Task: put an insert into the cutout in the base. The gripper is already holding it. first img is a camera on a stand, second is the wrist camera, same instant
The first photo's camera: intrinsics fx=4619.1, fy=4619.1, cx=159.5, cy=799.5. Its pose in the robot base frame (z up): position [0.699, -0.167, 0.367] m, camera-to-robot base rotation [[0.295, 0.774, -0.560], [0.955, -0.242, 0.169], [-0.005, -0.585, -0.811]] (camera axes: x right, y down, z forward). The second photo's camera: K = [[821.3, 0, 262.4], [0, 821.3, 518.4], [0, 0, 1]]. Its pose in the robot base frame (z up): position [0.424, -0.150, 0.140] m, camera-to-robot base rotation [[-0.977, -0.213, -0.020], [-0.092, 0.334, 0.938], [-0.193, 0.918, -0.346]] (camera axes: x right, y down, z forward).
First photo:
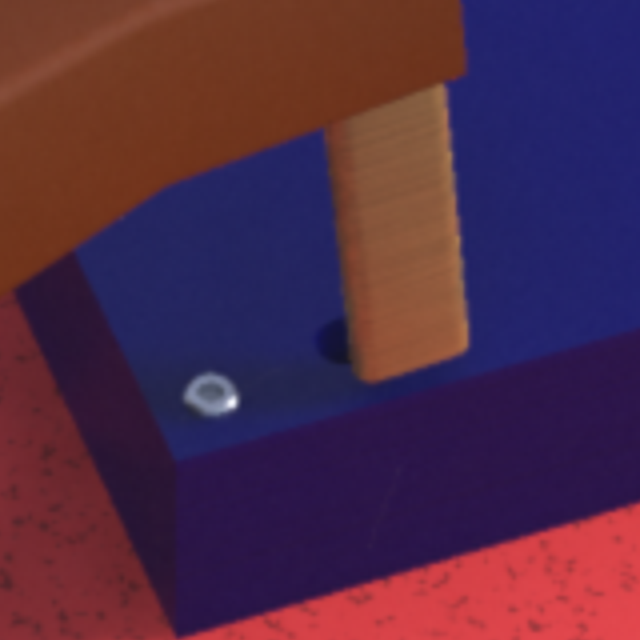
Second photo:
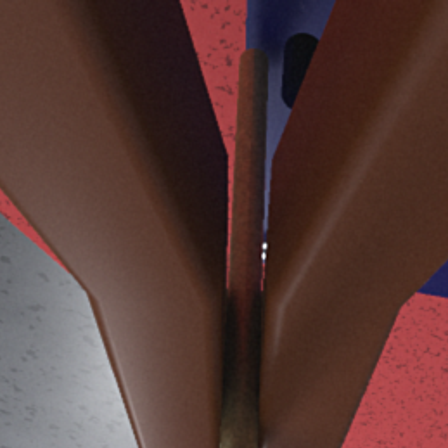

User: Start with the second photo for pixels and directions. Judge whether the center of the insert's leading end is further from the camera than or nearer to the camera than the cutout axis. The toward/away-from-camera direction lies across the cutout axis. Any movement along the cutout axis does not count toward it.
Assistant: further
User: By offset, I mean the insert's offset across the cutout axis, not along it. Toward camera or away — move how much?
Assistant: 1.3 mm toward the camera.
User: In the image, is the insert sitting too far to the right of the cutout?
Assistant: No
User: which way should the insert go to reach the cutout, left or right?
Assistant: right
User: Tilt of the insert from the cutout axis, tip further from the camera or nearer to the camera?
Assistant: further
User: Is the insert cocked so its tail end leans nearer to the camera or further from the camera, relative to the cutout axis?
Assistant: nearer
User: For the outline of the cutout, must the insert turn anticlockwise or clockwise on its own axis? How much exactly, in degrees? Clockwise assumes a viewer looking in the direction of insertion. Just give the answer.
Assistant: 0 deg
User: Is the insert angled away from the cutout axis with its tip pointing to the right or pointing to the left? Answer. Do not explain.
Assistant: left
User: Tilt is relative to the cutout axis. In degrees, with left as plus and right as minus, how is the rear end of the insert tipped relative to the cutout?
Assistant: -9°
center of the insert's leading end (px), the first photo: (410, 355)
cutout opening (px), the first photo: (380, 331)
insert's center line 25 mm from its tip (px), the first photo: (387, 141)
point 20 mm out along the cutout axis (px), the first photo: (387, 183)
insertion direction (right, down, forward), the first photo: [0.01, 0.58, 0.81]
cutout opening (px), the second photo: (302, 74)
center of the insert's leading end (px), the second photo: (253, 85)
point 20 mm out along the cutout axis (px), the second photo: (275, 185)
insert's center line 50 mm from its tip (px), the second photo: (240, 392)
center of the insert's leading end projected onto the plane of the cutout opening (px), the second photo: (257, 68)
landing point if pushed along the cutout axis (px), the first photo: (409, 378)
